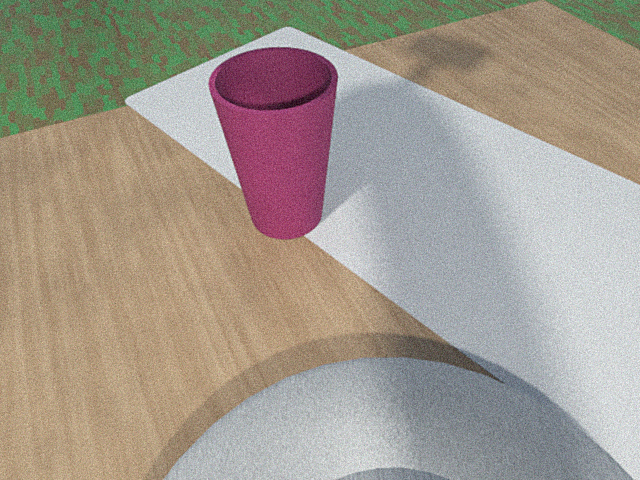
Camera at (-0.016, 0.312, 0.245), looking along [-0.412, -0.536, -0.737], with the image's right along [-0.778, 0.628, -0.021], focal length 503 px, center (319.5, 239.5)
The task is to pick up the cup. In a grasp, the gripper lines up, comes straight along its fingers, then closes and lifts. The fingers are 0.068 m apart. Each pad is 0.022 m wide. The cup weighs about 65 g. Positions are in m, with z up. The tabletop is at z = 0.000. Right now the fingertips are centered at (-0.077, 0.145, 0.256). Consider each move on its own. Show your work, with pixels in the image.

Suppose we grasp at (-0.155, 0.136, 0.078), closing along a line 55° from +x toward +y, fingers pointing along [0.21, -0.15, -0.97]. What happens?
Open fingertips: (318, 109) and (326, 185)
Their height above the table: 0.078 m
Way in: a finger hits the cup at (334, 68).
Answer: A finger hits the cup on the way in.

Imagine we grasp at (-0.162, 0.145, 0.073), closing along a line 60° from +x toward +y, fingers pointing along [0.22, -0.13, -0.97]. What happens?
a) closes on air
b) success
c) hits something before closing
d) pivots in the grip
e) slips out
Open fingertips: (333, 119) and (356, 195)
Their height above the table: 0.073 m
Way in: a finger hits the cup at (337, 71).
Answer: c
